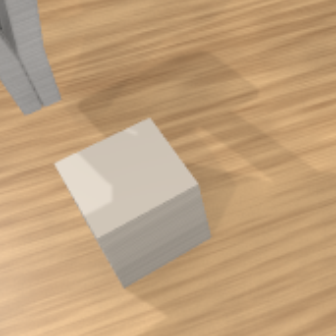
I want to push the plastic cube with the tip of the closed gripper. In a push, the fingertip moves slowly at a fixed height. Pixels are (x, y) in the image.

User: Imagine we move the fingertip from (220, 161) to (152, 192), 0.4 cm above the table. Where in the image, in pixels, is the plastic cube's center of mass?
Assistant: (137, 202)

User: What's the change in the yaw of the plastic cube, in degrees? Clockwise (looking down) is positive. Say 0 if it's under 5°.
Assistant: -11
